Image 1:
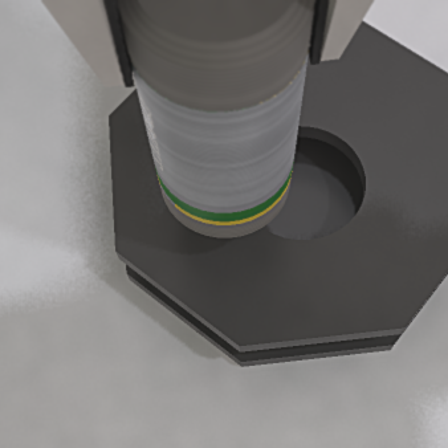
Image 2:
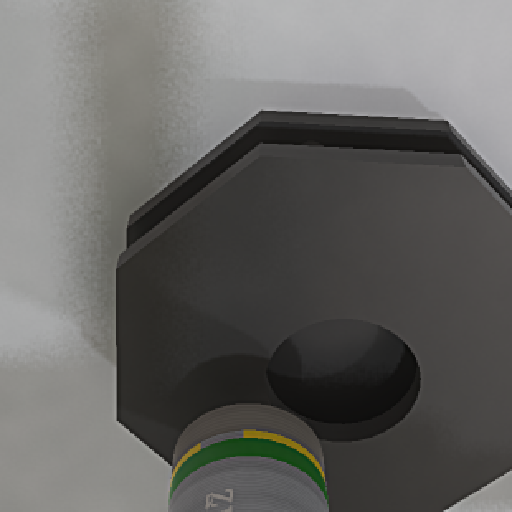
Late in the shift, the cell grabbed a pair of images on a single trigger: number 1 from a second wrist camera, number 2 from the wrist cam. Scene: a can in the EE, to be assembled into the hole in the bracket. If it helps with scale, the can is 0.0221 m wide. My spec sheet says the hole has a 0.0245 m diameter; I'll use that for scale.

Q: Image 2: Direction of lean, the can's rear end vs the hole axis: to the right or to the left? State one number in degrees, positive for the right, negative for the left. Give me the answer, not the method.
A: 1

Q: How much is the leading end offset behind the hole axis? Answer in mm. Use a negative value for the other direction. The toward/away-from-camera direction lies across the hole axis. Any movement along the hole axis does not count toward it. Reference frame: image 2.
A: 3.3

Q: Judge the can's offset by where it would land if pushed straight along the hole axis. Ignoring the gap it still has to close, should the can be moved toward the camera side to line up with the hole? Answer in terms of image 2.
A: Yes
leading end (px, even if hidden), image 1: (225, 184)
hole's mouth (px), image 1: (301, 181)
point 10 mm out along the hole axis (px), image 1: (304, 152)
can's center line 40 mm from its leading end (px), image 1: (217, 13)
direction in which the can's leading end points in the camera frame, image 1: [-0.02, 0.31, 0.95]
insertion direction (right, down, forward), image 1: [0.00, 0.32, 0.95]
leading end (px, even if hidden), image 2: (248, 450)
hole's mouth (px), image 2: (342, 382)
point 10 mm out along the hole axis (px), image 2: (347, 432)
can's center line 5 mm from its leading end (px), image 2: (248, 478)
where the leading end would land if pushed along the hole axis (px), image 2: (249, 400)
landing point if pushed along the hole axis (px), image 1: (228, 211)

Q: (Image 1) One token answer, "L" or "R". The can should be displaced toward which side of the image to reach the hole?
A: R

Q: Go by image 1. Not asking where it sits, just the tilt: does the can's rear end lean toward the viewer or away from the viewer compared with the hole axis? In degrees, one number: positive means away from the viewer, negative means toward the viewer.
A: -1

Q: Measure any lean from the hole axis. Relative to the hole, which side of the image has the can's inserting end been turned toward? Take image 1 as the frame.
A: Left
